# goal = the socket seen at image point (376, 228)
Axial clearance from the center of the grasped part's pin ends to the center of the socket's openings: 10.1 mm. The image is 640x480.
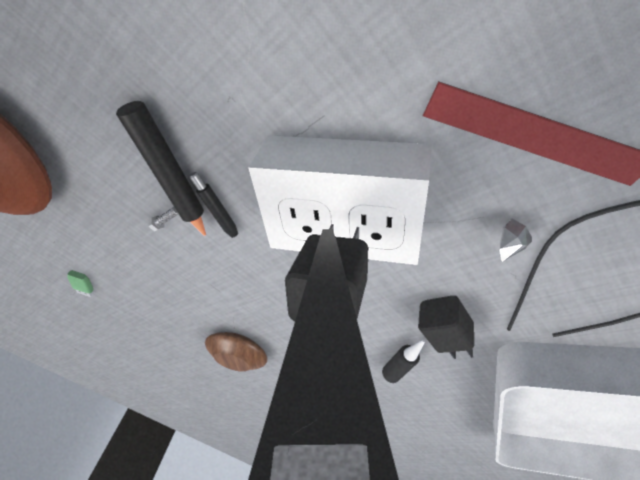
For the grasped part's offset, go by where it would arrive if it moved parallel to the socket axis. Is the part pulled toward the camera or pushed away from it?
pushed

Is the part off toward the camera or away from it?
away

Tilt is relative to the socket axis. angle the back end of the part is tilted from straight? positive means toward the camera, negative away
+15°

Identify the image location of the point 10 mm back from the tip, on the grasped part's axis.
(341, 250)

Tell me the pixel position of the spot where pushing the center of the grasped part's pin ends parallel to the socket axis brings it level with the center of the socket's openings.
(349, 225)

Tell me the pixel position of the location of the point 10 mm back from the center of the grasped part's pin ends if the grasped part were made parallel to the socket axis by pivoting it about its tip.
(341, 254)

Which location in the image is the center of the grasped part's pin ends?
(345, 239)

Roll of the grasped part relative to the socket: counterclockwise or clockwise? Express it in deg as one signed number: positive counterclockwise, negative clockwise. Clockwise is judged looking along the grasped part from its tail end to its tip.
0

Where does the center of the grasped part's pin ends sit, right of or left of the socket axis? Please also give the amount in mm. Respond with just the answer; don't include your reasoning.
Left, 14.0 mm
